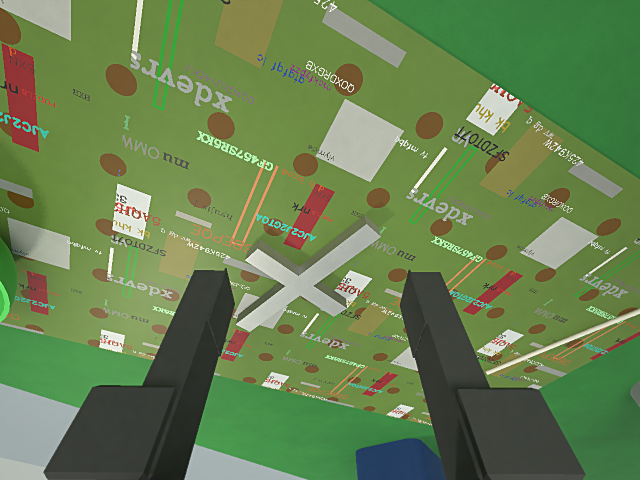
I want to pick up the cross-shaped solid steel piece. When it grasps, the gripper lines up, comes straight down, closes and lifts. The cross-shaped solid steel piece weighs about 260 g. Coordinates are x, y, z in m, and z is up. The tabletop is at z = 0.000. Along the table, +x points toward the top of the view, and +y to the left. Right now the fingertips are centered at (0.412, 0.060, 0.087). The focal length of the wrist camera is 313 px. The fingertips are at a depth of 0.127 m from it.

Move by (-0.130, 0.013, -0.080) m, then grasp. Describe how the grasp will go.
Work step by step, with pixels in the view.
Open fingertips: (262, 322) and (343, 323)
Their height above the table: 0.007 m
Way in: a finger hits the cross-shaped solid steel piece at (260, 318).
Answer: A finger hits the cross-shaped solid steel piece on the way in.
